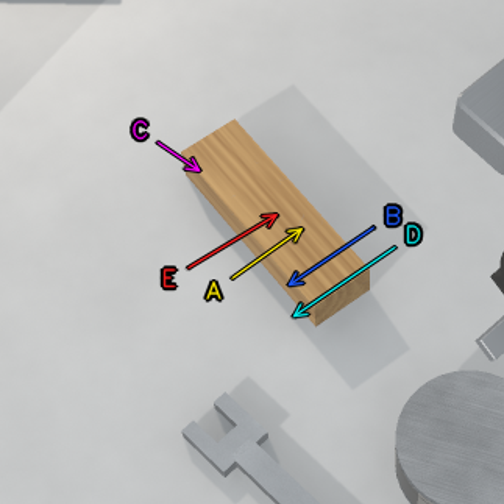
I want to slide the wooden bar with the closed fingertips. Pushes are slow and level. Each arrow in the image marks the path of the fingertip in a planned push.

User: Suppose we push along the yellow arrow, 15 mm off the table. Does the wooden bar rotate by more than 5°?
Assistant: Yes
